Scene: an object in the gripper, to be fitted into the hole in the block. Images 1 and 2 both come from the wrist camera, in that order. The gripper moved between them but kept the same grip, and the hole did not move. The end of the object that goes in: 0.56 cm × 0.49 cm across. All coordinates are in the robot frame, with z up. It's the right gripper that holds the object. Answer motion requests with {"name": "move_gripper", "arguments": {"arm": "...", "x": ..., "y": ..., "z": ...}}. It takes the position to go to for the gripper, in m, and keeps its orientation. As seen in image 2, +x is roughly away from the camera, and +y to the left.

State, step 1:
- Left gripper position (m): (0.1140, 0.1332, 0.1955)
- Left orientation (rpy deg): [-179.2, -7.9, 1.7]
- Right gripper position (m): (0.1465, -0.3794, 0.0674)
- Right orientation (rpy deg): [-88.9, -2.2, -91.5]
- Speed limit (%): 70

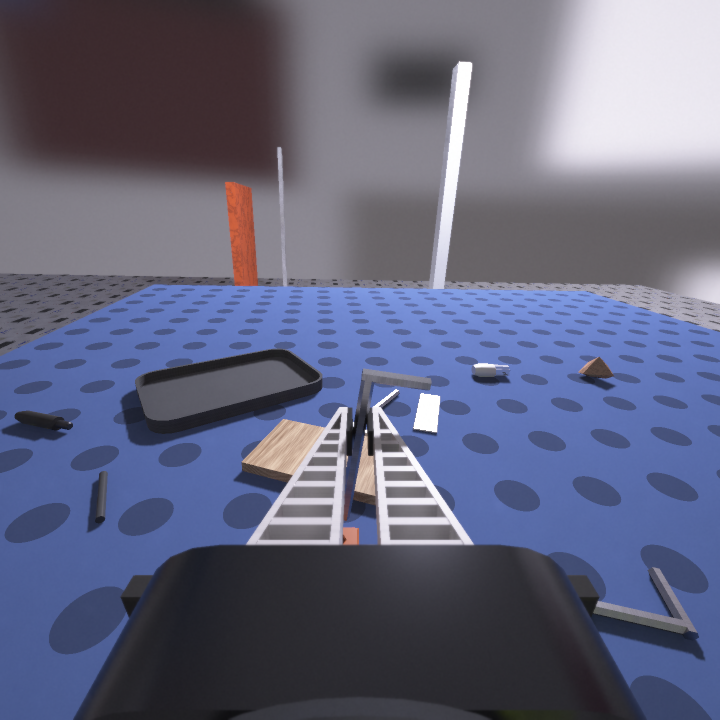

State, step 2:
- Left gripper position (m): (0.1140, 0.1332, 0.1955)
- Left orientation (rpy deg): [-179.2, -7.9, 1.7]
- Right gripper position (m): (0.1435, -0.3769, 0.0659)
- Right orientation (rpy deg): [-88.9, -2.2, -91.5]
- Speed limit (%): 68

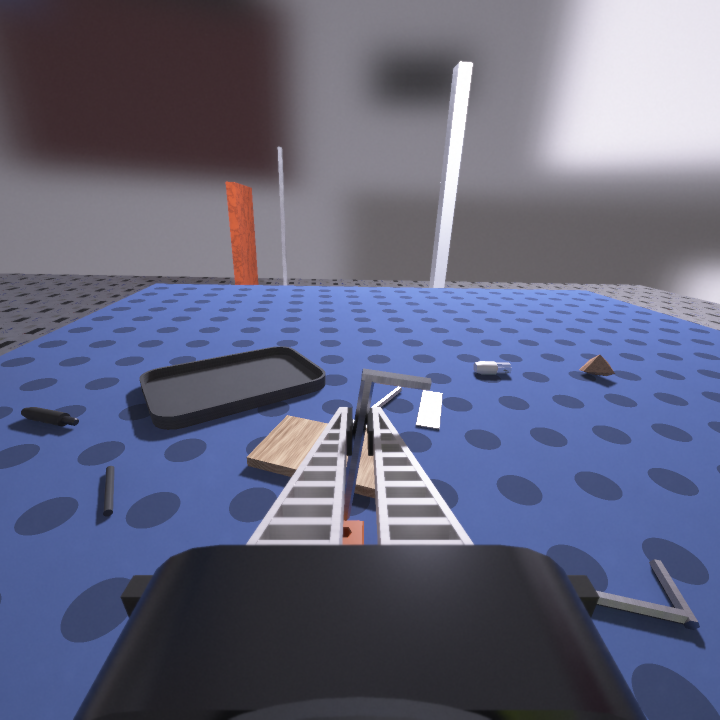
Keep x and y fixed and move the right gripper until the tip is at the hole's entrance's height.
{"name": "move_gripper", "arguments": {"arm": "right", "x": 0.1435, "y": -0.3769, "z": 0.0573}}
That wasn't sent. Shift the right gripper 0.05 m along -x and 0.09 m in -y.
{"name": "move_gripper", "arguments": {"arm": "right", "x": 0.0935, "y": -0.4669, "z": 0.0659}}
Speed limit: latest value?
68%
